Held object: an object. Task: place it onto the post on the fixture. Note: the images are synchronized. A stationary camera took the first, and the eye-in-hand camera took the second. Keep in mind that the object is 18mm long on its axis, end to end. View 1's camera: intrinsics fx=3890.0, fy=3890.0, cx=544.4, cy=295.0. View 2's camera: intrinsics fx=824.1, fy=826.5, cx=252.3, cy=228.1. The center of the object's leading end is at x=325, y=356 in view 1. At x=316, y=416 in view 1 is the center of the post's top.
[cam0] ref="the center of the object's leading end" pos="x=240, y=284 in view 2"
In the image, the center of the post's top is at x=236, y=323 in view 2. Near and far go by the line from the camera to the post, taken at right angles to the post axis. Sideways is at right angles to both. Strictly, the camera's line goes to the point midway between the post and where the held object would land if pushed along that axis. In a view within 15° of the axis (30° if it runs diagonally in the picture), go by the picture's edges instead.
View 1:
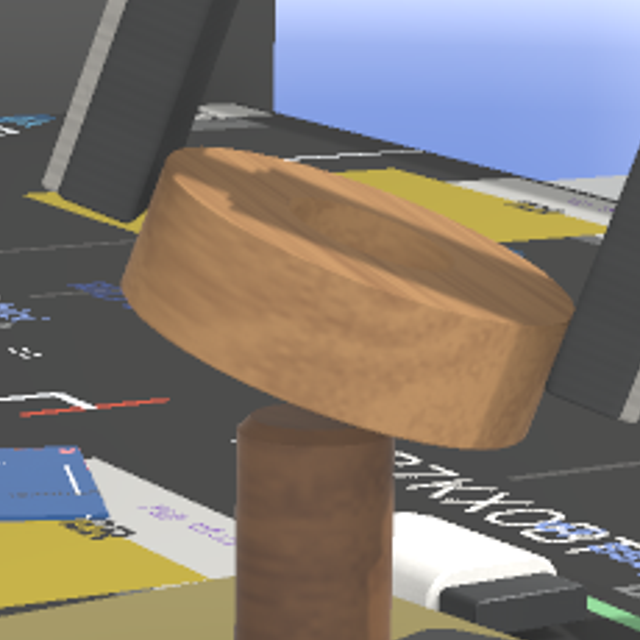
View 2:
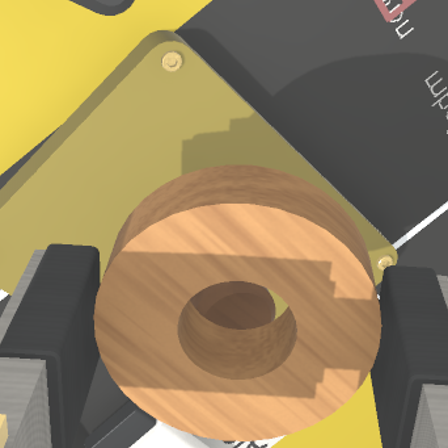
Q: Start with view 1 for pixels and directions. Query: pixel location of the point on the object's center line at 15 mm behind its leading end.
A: x=364, y=253
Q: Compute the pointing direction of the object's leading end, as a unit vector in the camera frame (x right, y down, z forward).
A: [-0.36, 0.91, 0.21]
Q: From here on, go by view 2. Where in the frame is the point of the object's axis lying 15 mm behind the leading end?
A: x=237, y=324
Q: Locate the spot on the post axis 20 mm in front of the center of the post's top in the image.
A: x=262, y=375
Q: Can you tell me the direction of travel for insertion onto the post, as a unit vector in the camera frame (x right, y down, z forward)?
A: [-0.32, -0.48, 0.82]
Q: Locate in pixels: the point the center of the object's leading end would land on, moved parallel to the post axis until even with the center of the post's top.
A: x=223, y=255
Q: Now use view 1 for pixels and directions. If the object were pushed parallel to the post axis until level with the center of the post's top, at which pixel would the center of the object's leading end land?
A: x=323, y=448
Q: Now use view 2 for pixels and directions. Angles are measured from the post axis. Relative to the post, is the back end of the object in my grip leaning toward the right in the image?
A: No
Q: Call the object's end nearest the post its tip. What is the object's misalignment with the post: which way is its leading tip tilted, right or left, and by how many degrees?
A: Right, 17.2 degrees
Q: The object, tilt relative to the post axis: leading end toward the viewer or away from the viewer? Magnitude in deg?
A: Away, 9.8 degrees
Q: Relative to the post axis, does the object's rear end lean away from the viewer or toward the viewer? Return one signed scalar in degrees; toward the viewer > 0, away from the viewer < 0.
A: 9.8
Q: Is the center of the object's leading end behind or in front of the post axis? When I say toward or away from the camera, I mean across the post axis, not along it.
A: In front
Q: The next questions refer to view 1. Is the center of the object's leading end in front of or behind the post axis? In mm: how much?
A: In front, 20.5 mm
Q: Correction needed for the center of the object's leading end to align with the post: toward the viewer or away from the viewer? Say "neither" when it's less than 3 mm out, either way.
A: Away
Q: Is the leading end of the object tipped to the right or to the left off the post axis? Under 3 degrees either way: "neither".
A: Left
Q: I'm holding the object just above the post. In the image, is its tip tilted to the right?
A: No
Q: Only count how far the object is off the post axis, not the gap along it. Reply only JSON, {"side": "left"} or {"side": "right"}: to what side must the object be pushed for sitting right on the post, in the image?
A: {"side": "left"}
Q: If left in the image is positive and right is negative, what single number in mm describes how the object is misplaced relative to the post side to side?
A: -1.1 mm
